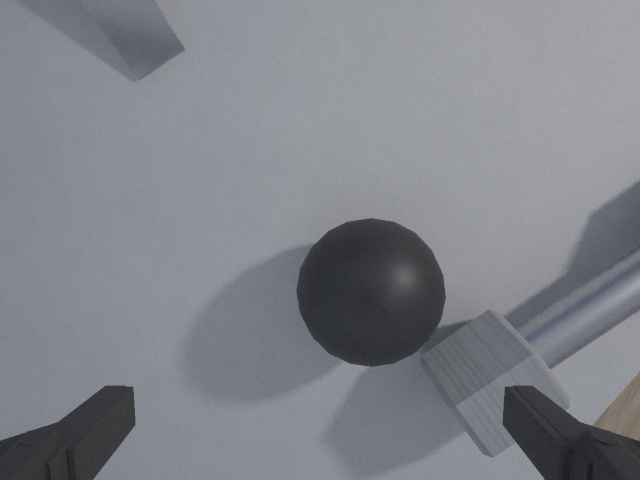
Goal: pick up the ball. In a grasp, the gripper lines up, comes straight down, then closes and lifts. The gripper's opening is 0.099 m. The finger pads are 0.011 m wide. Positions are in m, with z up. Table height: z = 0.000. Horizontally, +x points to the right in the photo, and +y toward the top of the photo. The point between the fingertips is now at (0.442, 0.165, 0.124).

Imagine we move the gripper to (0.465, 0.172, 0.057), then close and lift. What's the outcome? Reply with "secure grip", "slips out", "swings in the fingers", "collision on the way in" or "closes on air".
slips out

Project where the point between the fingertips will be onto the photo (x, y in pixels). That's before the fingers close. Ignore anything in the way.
(371, 306)

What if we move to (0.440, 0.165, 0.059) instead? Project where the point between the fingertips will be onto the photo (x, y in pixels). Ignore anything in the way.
(314, 325)

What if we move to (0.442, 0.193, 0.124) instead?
(319, 304)
